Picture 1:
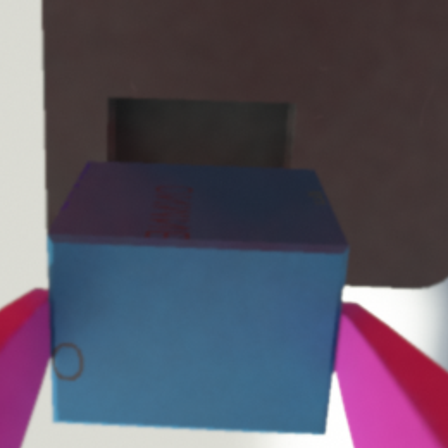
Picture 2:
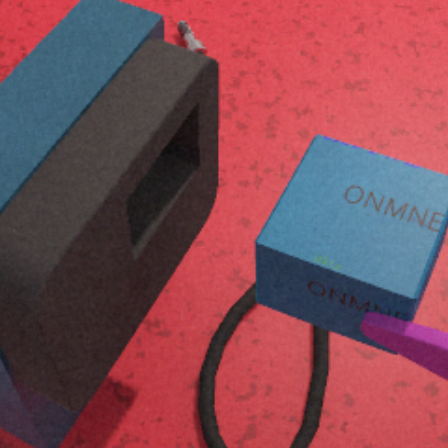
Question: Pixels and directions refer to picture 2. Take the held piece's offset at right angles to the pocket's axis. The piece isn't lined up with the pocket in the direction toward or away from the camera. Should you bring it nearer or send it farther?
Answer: Farther
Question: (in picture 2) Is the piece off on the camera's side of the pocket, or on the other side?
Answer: the camera's side
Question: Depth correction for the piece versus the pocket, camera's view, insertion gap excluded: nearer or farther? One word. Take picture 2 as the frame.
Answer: farther
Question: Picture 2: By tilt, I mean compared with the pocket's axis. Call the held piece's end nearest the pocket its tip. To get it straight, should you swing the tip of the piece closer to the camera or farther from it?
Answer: closer
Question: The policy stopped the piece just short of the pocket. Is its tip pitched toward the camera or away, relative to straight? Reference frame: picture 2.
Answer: Its tip is pitched away from the camera.
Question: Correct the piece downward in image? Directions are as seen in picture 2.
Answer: Yes
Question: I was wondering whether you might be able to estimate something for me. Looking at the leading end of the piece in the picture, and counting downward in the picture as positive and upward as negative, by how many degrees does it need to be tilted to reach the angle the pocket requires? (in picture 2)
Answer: -2°
